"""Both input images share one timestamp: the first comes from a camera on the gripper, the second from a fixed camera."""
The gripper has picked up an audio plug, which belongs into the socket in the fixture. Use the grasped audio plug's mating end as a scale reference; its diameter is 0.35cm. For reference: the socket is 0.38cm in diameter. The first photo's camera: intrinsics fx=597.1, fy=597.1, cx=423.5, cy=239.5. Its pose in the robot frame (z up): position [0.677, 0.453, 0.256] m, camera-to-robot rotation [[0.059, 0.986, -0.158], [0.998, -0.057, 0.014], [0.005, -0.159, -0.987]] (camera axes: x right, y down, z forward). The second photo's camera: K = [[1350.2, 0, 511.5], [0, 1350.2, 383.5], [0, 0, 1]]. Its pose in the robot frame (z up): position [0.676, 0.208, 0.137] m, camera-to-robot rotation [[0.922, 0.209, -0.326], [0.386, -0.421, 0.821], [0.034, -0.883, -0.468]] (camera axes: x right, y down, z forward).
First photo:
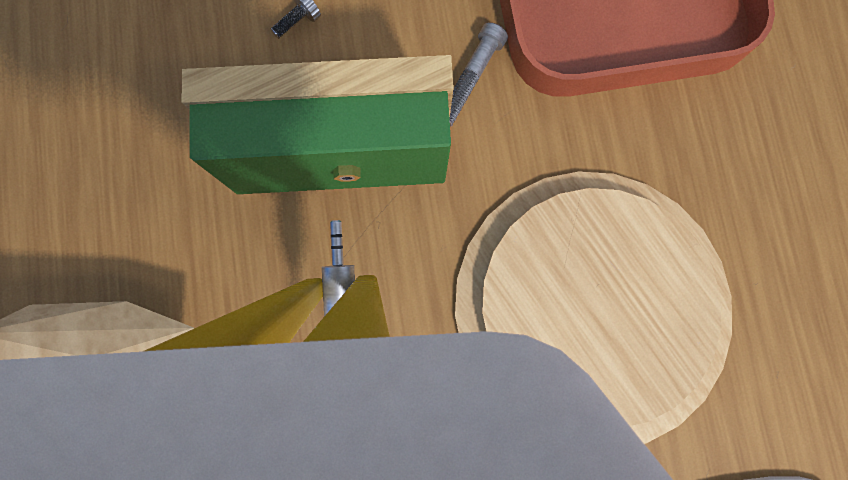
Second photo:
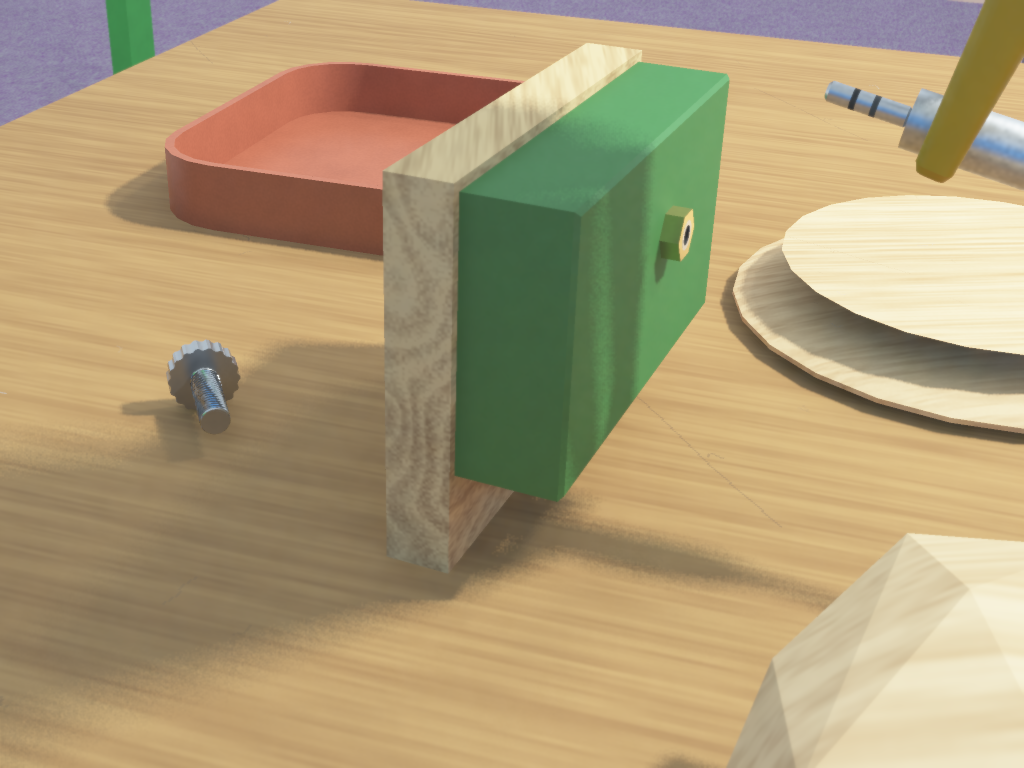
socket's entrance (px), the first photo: (347, 178)
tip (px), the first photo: (335, 220)
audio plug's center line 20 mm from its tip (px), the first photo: (338, 285)
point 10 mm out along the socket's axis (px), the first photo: (348, 205)
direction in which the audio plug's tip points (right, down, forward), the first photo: [-0.05, -1.00, -0.03]
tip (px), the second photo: (827, 90)
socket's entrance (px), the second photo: (686, 235)
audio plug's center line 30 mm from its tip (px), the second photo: (1007, 151)
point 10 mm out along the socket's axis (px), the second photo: (741, 245)
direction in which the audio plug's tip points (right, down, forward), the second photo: [-0.90, -0.37, 0.24]
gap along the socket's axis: 21.1 mm
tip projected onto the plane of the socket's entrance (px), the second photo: (701, 72)
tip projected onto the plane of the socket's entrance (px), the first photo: (333, 153)
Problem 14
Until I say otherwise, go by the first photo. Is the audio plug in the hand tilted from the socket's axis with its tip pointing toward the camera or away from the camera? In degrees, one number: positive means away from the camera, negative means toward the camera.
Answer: -11
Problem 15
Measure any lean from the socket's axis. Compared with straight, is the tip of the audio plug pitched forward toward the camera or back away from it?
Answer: The tip is pitched forward toward the camera.
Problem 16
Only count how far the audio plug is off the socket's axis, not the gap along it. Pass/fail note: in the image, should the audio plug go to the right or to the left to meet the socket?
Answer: To the right
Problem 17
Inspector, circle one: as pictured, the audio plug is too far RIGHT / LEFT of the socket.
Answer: Left
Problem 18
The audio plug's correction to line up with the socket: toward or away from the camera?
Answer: Away
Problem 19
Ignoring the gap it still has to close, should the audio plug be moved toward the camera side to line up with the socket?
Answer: No
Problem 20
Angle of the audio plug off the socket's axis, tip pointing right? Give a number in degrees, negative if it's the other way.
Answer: -1
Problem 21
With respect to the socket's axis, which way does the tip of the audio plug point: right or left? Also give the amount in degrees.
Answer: left, 1 degree
